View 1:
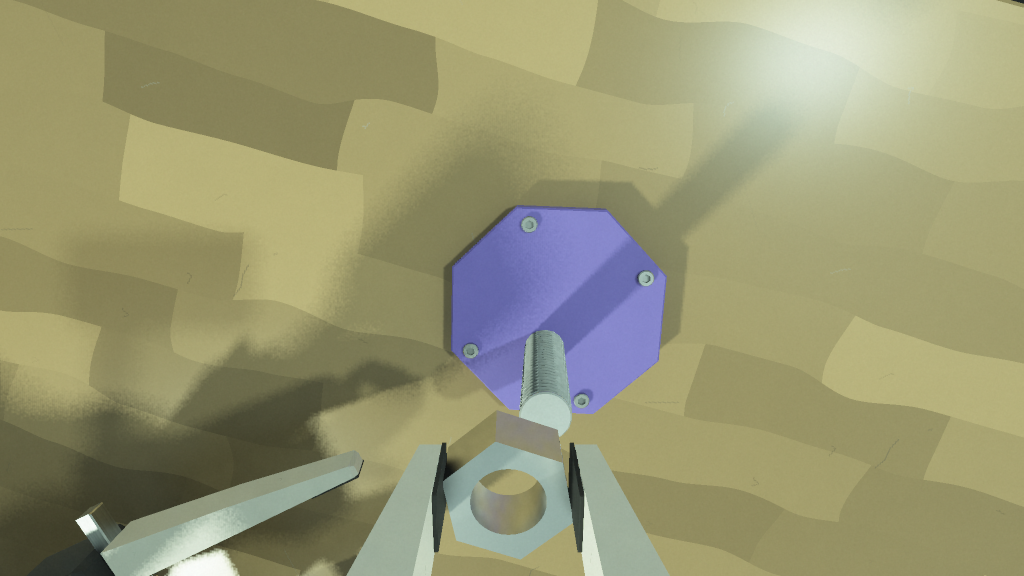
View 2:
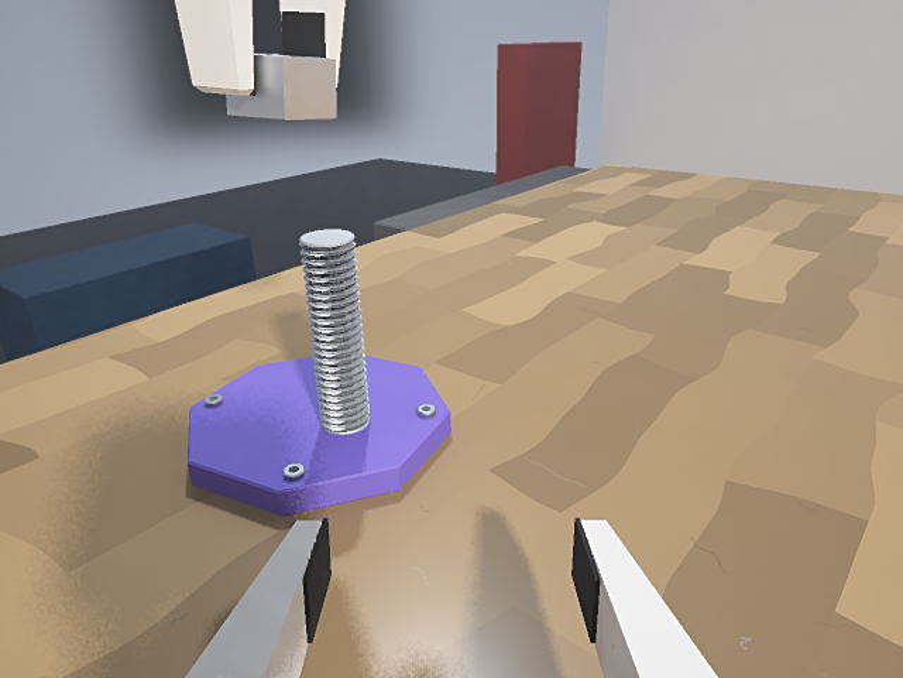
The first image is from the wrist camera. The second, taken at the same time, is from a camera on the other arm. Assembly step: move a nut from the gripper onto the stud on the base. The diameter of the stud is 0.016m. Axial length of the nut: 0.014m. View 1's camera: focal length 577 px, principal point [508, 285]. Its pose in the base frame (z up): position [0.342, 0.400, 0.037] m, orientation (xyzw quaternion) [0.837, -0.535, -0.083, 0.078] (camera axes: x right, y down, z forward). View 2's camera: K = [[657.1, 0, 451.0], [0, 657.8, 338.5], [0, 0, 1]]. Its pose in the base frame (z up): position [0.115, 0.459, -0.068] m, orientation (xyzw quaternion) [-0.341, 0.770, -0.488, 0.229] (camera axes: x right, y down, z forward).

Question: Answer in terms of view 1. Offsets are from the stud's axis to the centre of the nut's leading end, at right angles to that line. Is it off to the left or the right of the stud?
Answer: left

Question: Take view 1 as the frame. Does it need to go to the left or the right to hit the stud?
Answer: right

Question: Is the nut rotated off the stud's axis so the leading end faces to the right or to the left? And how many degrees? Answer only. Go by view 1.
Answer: Left, 3.3 degrees

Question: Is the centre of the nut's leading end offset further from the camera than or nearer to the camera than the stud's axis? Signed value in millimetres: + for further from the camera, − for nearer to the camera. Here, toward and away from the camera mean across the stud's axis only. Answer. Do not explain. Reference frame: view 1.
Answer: -3.3

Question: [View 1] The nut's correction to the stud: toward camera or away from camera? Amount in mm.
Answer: Away from camera, 3.3 mm.

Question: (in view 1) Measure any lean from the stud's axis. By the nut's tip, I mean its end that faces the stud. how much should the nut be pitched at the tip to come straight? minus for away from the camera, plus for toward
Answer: -3.4°
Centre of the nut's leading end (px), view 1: [508, 465]
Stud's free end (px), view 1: [545, 417]
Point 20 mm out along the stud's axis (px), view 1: [546, 451]
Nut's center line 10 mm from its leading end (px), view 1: [508, 491]
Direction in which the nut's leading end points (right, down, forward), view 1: [0.00, -0.28, 0.96]
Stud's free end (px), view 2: [327, 236]
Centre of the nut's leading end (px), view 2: [281, 114]
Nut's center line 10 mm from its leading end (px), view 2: [279, 71]
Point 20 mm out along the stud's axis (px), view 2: [319, 164]
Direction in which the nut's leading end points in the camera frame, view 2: [-0.06, 0.92, 0.40]
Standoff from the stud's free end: 33.6 mm
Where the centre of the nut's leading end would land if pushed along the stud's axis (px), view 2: [297, 243]
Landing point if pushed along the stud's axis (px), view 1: [514, 404]

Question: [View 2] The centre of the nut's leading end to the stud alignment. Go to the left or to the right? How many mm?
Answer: Right, 8.3 mm
